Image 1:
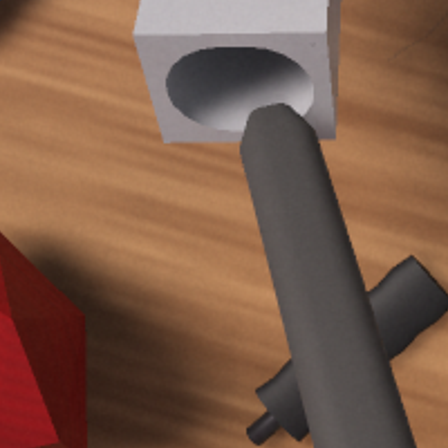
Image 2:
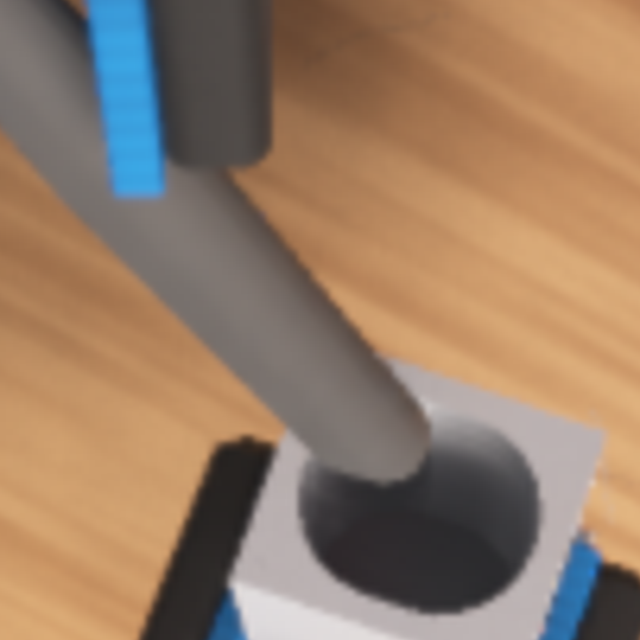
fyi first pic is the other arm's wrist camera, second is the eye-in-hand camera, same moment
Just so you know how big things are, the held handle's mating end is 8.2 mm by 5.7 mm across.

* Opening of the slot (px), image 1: (240, 90)
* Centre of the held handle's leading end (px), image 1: (270, 116)
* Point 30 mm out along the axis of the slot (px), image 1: (210, 341)
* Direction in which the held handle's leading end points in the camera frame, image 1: [-0.28, -0.72, 0.63]
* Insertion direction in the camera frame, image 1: [-0.01, -0.76, 0.65]
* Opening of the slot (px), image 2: (419, 506)
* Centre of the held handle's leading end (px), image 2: (385, 450)
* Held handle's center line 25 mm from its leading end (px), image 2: (266, 319)
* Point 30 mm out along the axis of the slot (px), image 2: (424, 390)
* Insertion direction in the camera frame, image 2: [0.04, 0.14, 0.99]
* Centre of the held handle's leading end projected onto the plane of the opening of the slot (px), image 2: (385, 456)
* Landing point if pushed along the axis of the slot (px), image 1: (271, 104)
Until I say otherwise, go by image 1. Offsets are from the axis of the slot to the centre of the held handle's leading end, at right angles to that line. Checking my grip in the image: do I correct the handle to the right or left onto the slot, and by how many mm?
Left, 3.5 mm
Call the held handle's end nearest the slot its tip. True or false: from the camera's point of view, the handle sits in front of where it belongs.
False
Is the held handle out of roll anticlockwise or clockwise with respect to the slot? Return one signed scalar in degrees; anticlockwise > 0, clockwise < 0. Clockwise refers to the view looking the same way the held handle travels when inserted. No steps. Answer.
-0.7
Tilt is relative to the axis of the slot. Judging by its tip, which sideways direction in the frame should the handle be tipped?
Right
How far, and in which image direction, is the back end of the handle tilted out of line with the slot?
15.2° to the right
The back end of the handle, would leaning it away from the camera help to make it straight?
Yes
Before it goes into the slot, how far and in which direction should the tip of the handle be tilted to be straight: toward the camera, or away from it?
3.9° toward the camera
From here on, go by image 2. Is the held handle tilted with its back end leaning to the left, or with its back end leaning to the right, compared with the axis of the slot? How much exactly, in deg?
15.0° left
